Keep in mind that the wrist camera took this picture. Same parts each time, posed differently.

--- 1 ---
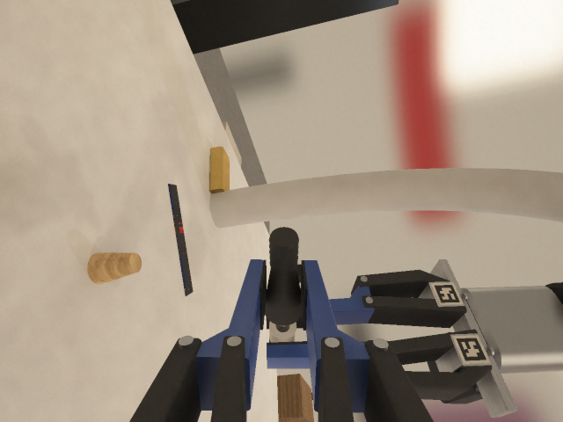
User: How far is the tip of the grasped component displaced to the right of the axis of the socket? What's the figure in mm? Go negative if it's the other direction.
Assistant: 0.0
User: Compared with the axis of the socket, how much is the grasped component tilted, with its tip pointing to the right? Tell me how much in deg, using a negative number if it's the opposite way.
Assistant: 2
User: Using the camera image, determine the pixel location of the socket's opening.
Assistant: [282, 325]

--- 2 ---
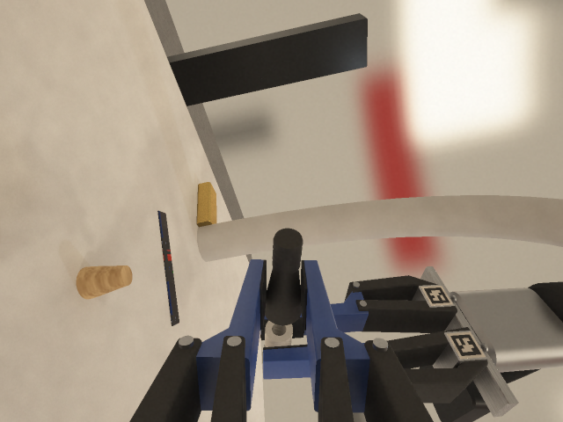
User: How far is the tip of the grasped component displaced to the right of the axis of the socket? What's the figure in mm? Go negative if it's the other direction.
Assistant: 0.9
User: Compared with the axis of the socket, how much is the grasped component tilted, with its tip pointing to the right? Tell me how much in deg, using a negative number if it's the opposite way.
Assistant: 0
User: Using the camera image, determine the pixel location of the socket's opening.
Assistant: [279, 329]
